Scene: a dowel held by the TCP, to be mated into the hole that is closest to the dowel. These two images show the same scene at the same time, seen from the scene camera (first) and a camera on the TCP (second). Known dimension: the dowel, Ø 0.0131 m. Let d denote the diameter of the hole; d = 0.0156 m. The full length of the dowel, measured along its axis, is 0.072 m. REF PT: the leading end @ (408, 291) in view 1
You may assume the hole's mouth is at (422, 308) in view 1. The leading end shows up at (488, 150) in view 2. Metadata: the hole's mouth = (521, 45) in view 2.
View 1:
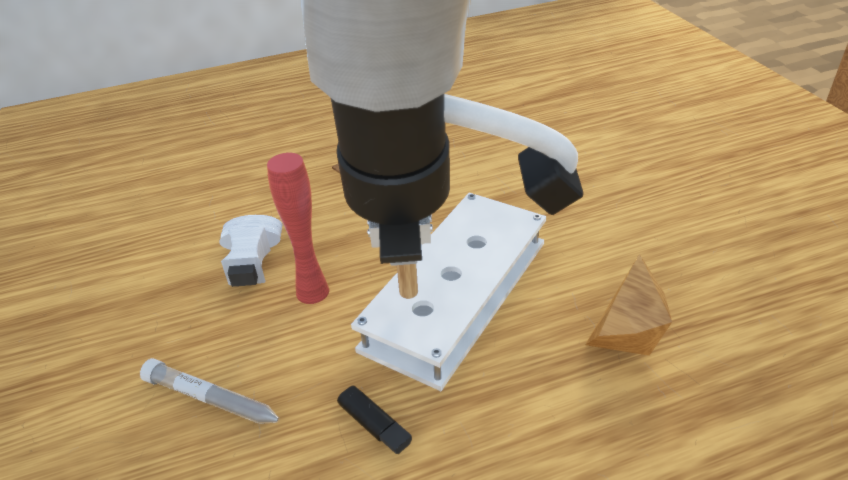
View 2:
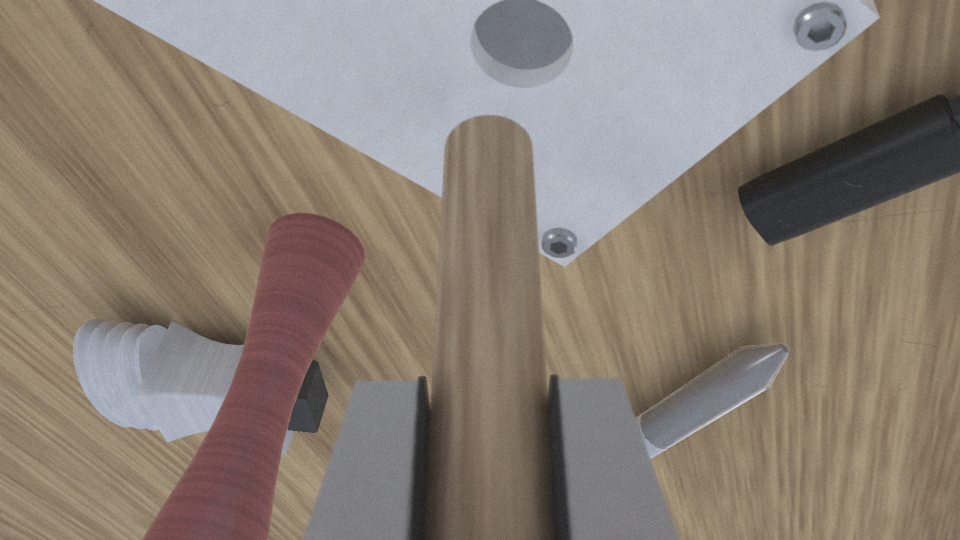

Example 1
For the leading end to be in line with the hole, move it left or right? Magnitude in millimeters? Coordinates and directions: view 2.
Right, 1.9 mm
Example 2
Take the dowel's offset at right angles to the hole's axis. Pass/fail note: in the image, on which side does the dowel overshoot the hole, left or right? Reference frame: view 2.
Left
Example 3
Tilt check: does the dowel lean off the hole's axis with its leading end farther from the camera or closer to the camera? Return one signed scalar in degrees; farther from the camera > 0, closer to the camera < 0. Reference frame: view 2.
1
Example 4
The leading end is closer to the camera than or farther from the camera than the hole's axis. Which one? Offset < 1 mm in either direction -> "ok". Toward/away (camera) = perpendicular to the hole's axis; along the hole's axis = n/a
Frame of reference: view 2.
Farther
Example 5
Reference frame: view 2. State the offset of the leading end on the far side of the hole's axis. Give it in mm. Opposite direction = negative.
9.2
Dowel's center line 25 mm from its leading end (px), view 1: (406, 267)
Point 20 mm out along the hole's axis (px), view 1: (421, 287)
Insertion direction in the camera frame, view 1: [0.05, 0.76, 0.65]
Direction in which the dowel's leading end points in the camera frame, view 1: [0.04, 0.67, 0.74]
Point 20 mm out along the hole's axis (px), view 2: (506, 129)
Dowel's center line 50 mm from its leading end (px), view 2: (489, 457)
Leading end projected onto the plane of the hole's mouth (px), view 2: (500, 92)
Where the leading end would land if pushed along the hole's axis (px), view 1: (409, 306)
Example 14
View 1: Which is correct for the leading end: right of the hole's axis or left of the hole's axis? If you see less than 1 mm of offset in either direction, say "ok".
Left
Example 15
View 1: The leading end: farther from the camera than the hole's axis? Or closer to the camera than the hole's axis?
Farther
